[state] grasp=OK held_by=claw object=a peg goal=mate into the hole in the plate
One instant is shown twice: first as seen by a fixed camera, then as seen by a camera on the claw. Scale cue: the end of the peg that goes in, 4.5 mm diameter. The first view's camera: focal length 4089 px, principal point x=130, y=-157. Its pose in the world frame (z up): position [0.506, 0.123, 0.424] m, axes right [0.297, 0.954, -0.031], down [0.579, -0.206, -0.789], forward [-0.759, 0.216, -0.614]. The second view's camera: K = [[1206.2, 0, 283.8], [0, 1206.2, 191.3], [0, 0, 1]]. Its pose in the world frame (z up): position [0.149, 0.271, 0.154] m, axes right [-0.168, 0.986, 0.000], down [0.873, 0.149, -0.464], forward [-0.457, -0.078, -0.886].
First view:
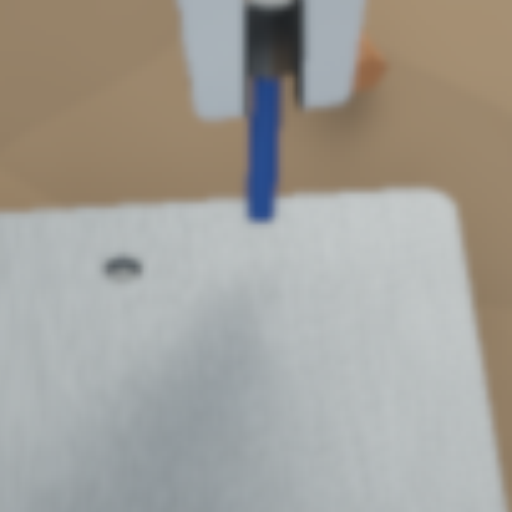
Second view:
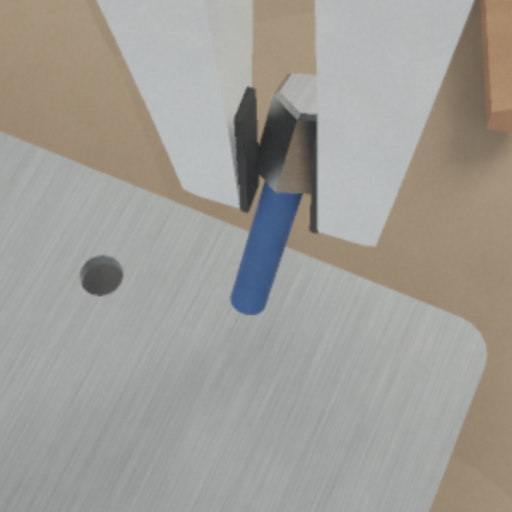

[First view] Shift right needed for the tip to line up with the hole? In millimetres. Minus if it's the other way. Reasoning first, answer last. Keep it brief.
Tip at x=260, y=219, hole at x=122, y=269
Gap along the axis ≈ 6.8 mm
Pushed straight in, it lands at x=260, y=254
Its miss has a component of 138.7 px right
Scale that way ≈ 6.89 px/mm
Offset = 138.7 / 6.89 = 20.1 mm
=> -20.1

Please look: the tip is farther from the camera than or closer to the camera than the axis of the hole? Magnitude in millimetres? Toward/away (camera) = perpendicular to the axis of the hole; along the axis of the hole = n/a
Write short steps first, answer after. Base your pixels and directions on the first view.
The first view: tip at x=260, y=219, hole at x=122, y=269
The second view: tip at x=247, y=303, hole at x=101, y=275
Let g be the gap along the axis, d the offset away from the first view's camera, and s the offset to the right in the first view
s ≈ 20.1 mm
In the first view it looks 6.3 mm out along the axis: 0.72 g + 0.69 d - 0.02 s = 6.3
In the second view it looks 15.5 mm across the axis (right is positive): 0.73 d + 0.68 s = 15.5
Solving: g = 6.9 mm, d = 2.5 mm
=> 2.5 mm farther

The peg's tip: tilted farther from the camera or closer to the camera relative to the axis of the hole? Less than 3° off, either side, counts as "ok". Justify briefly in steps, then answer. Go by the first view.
Tip at x=260, y=219
30 mm back along its center line: x=269, y=23
If it were straight, that would be at x=257, y=62
The difference has a component of 49.6 px farther from the camera
At about 4.63 px/mm, that's 49.6 / 4.63 = 10.7 mm
Its rear end leans asin(10.7 / 30) = 21° that way, so its tip points closer to the camera
=> Closer
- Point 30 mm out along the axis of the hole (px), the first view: x=115, y=115
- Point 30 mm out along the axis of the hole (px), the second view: x=63, y=162
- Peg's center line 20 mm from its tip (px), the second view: x=282, y=190
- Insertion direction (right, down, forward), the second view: [0.00, 0.46, 0.89]
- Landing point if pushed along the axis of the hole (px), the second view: x=248, y=324

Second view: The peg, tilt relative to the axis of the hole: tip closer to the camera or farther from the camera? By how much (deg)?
14° closer

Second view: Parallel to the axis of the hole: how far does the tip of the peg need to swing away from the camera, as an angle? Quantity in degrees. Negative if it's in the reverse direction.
+14
